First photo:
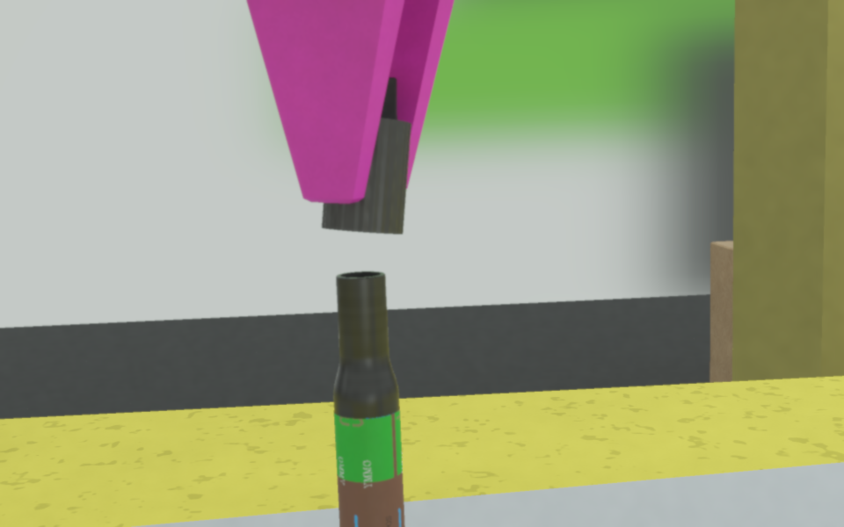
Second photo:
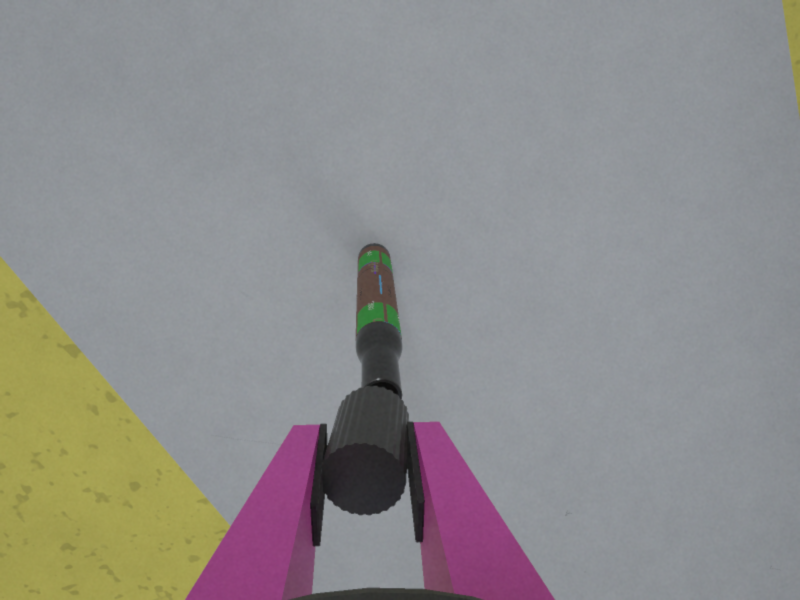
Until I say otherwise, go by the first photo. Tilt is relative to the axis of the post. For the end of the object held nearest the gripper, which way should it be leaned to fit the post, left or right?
left
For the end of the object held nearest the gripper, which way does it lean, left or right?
right
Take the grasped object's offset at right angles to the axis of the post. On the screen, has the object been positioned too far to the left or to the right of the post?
It has been positioned too far to the right.
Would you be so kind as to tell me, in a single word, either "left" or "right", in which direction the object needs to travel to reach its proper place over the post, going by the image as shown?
left
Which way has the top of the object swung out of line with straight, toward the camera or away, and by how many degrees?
Away from the camera, 4°
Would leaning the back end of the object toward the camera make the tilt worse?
No
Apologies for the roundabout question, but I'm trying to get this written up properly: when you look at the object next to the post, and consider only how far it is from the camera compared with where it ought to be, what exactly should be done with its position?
Move it closer to the camera
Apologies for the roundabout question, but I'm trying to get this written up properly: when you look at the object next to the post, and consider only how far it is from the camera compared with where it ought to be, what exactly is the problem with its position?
It's too far from the camera
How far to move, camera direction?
2.3 mm toward the camera.
